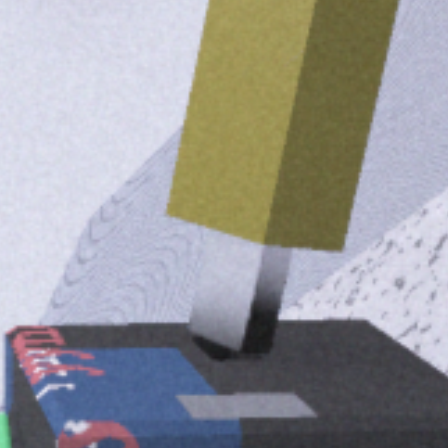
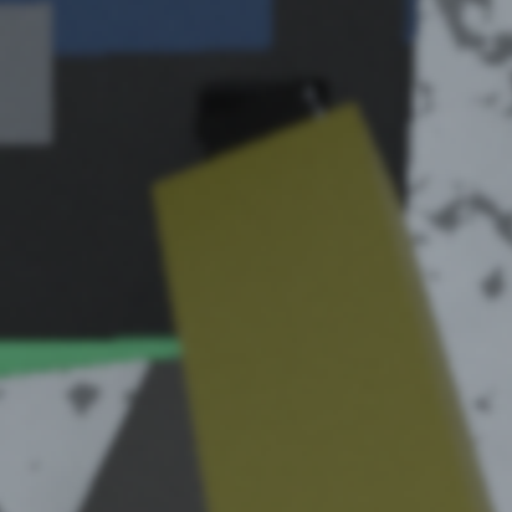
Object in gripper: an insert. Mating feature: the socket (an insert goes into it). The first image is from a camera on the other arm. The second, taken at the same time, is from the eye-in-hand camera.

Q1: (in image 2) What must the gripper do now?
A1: Tilt the insert's tail end 10° towards the camera, pivoting on its tip. Turn it 24° clockwise, as seen from its tail end. Then slide it straight in.
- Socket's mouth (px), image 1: [225, 347]
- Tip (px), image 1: [228, 342]
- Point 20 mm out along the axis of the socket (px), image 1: [235, 143]
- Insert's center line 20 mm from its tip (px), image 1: [271, 139]
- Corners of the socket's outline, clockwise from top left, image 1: [187, 335], [237, 334], [265, 360], [212, 361]
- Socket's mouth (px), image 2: [262, 112]
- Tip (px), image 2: [259, 117]
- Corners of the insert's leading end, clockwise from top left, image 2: [198, 119], [302, 76], [320, 116], [217, 158]
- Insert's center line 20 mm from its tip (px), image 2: [297, 275]
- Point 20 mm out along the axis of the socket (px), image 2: [289, 222]
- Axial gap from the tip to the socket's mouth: 0.5 mm
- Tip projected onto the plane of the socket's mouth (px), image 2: [258, 115]
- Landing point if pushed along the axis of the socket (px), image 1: [227, 347]
